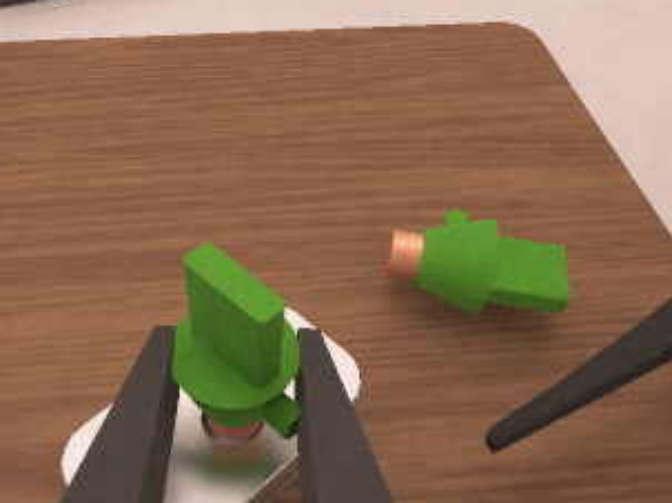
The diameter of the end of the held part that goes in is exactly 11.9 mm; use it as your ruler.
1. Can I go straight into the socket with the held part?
Yes. It's lined up and straight, so push it straight in.
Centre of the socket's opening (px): (232, 417)
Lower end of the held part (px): (234, 415)
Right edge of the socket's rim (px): (264, 416)
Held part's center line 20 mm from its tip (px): (234, 362)
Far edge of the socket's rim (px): (232, 389)
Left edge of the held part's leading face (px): (208, 415)
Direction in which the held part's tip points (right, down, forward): [-0.02, 0.61, 0.79]
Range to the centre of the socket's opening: 14.5 cm
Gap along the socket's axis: 0.2 mm
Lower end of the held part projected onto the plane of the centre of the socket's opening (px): (234, 415)
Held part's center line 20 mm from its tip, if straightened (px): (234, 362)
